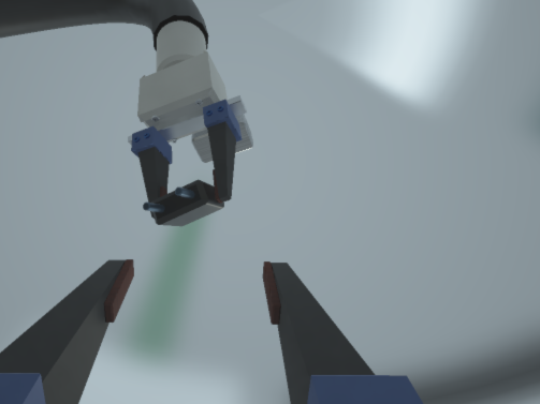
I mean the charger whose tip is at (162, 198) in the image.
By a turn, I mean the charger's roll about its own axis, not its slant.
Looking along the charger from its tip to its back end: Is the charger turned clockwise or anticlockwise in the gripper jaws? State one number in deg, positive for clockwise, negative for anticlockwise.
-7
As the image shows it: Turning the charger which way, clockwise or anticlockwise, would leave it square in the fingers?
clockwise
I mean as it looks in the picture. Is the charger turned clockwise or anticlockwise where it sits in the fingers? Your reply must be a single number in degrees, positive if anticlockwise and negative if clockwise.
+7
